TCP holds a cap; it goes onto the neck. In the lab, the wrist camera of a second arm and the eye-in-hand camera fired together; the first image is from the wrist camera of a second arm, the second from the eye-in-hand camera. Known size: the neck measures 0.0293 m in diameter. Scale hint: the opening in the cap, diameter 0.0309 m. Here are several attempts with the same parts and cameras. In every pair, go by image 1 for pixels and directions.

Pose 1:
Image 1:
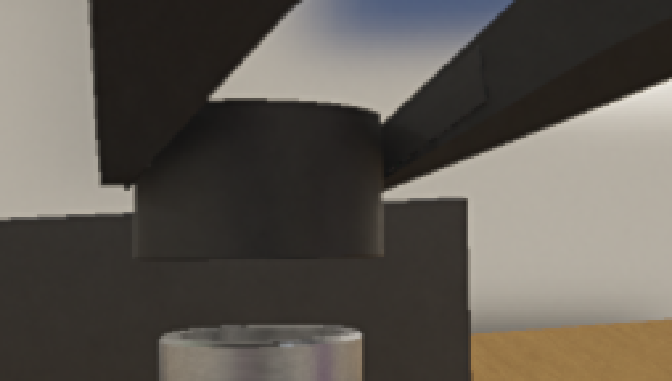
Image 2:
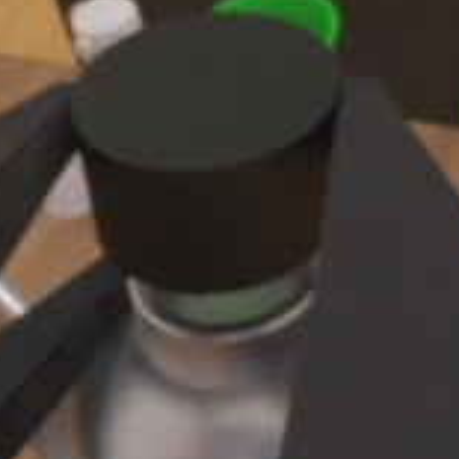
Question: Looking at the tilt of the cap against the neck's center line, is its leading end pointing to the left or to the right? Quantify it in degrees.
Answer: 0.0°
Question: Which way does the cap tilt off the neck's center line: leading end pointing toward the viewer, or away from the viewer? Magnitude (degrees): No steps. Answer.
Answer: 0.0°
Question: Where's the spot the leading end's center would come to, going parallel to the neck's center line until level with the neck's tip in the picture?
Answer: (262, 333)
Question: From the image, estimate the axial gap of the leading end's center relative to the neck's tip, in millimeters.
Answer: 11.0

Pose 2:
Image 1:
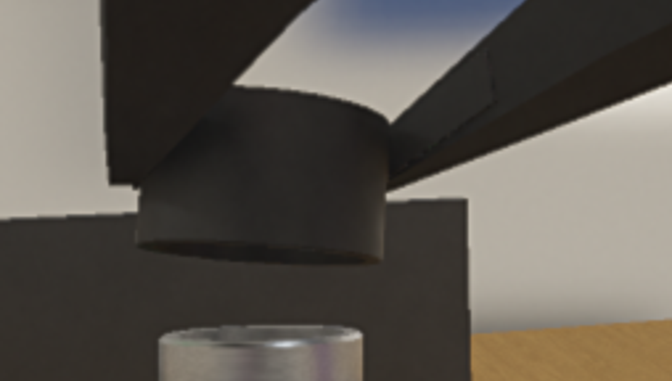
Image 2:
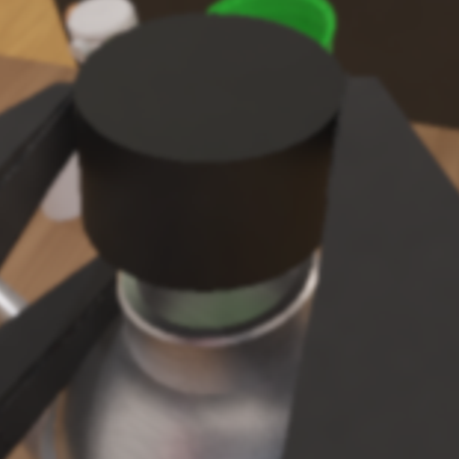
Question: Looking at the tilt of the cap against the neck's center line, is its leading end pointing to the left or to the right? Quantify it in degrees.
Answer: 4.4° left
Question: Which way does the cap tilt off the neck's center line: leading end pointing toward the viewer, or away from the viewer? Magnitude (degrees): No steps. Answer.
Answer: 4.9° toward
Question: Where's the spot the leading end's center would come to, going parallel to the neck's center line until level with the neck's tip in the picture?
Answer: (262, 333)
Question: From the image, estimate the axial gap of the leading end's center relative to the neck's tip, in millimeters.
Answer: 11.4
